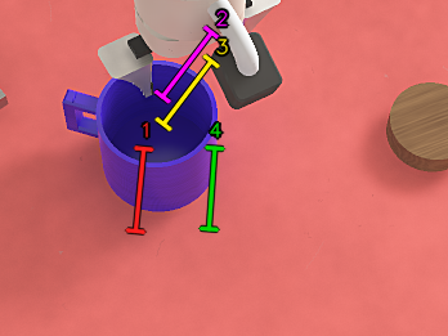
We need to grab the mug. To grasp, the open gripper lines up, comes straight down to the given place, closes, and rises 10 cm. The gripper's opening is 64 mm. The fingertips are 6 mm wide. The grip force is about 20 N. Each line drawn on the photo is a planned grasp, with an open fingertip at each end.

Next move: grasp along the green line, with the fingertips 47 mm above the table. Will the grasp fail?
Yes
